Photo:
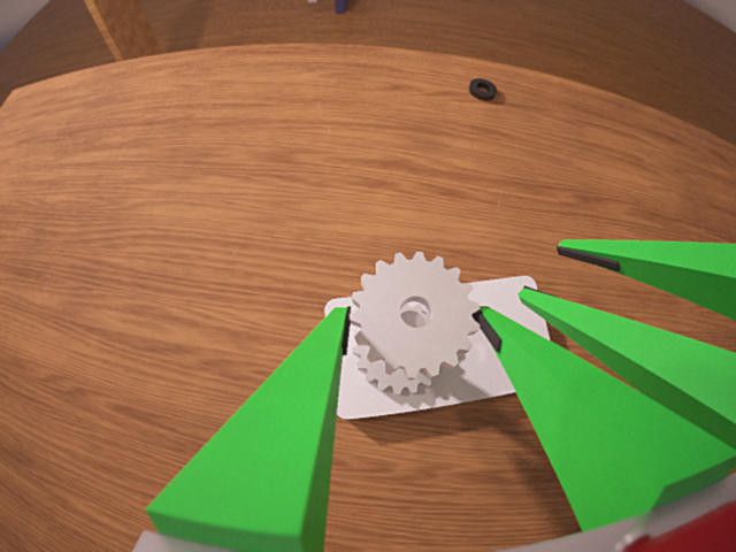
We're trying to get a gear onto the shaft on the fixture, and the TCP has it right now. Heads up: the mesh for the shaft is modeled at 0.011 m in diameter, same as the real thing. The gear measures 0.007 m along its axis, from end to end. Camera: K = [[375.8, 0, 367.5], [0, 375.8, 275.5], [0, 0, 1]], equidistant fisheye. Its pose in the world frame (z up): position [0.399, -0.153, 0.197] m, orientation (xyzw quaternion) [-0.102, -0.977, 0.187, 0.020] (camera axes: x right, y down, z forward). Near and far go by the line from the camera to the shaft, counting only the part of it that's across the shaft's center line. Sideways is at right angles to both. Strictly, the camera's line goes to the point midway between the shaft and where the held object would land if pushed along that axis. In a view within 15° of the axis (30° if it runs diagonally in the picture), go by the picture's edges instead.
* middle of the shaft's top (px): [410, 324]
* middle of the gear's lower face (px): [414, 317]
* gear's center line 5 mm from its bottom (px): [415, 313]
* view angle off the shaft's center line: 16°
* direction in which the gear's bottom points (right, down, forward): [0.00, 0.37, 0.93]
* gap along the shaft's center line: 2.5 mm
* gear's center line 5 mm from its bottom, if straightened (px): [415, 313]
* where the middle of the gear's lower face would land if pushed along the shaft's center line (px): [413, 318]

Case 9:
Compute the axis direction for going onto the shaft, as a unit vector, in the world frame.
[0.00, 0.00, -1.00]

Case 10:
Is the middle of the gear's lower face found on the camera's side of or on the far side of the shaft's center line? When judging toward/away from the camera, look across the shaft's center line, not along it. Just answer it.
far side

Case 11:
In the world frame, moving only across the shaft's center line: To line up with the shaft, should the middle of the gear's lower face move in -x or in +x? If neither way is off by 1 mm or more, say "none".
+x

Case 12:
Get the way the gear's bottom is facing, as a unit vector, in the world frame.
[0.00, 0.00, -1.00]
